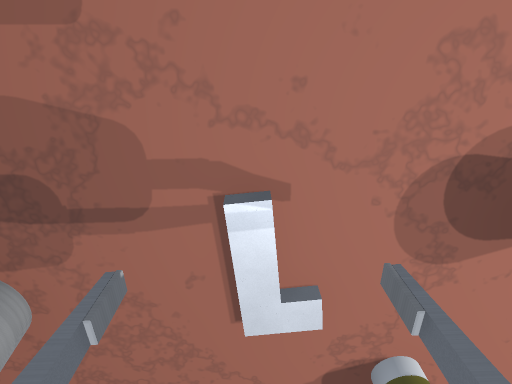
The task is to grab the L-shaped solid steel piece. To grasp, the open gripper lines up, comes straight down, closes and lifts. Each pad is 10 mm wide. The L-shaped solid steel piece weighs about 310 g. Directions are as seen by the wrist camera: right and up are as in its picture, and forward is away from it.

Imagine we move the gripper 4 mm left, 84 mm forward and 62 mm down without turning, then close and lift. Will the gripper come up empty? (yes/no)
yes

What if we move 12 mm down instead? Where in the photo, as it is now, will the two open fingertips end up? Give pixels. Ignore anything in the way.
(126, 311) and (382, 304)

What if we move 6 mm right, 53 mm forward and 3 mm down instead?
(179, 256) and (351, 251)
